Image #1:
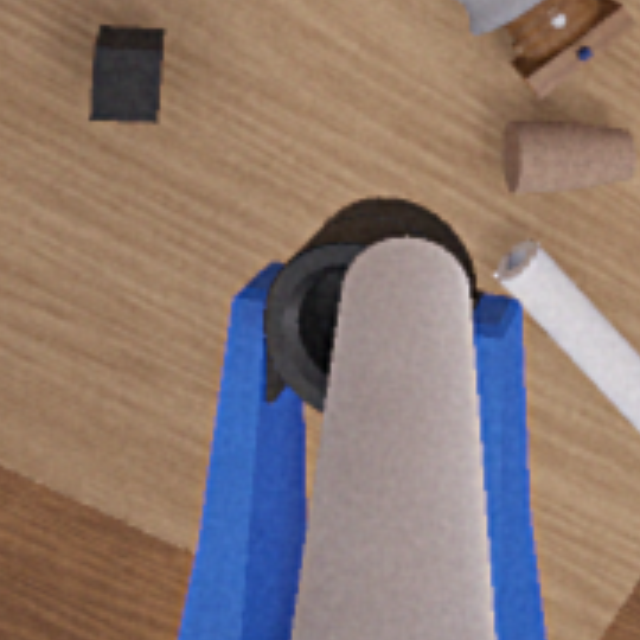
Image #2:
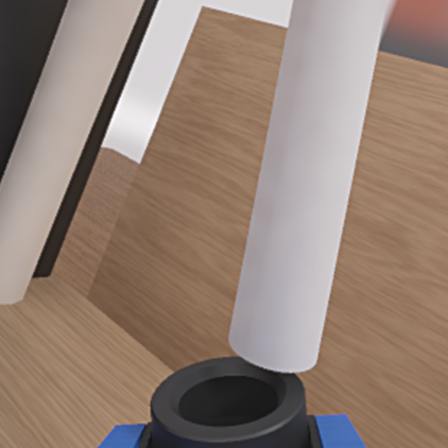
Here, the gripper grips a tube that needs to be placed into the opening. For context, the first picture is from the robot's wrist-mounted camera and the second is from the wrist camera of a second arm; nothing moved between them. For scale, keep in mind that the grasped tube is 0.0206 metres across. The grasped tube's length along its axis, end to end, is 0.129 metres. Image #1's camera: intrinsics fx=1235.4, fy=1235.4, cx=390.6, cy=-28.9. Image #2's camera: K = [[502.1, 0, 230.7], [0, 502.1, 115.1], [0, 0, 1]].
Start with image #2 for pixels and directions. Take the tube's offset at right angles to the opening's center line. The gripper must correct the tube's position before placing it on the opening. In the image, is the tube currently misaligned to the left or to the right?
To the right
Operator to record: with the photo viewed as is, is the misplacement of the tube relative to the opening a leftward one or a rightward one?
Rightward
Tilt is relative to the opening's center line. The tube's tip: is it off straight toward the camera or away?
Away, by 3°.
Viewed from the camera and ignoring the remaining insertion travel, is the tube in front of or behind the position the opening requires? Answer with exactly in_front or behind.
behind
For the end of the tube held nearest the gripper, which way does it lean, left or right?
right
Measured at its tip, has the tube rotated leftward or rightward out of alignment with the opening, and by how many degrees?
Leftward, 15°
